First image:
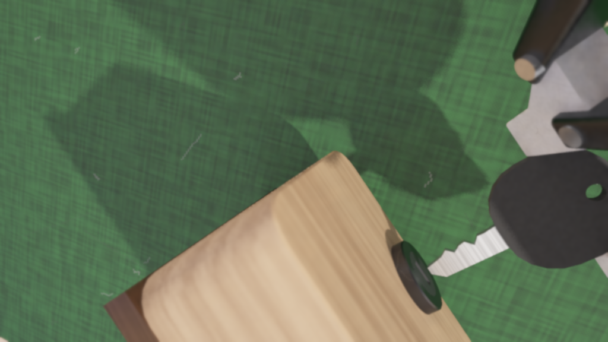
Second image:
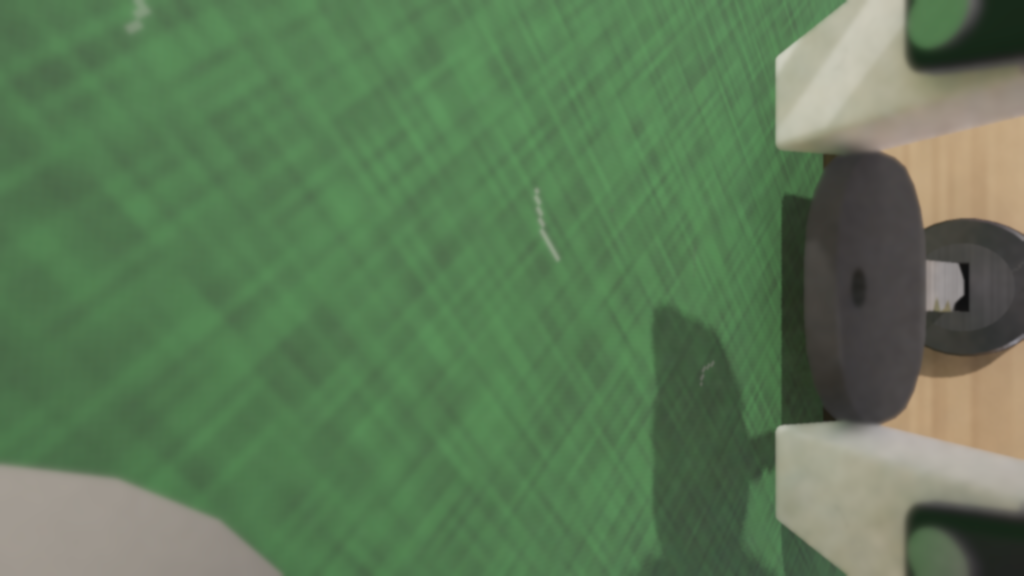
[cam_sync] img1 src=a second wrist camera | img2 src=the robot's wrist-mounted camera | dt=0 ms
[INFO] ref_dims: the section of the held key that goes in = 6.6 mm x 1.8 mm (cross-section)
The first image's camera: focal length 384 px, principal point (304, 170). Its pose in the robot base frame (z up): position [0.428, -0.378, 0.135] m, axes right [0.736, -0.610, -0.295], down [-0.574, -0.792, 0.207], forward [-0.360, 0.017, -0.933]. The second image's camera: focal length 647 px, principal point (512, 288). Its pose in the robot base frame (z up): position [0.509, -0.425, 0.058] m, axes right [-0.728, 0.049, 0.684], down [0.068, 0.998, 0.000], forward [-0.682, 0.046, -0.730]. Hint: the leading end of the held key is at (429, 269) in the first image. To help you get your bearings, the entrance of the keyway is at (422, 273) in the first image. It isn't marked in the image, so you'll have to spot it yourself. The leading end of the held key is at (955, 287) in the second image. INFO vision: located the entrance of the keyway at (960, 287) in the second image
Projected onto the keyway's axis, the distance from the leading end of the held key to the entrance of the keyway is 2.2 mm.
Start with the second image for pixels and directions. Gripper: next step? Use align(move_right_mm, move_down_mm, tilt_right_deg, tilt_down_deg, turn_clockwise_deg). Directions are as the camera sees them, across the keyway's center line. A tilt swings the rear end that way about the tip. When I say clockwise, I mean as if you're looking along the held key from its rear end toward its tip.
align(0.0, 0.0, 0, 0, 0)
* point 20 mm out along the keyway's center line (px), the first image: (492, 239)
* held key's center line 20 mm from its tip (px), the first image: (501, 235)
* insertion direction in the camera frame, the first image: [-0.78, 0.52, 0.36]
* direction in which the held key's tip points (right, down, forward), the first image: [-0.77, 0.52, 0.36]
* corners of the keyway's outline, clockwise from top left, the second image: (950, 262), (969, 262), (969, 312), (950, 311)
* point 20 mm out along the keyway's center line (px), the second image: (918, 287)
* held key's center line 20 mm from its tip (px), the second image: (912, 287)
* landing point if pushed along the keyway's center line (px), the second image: (959, 287)
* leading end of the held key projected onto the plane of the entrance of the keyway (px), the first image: (422, 273)
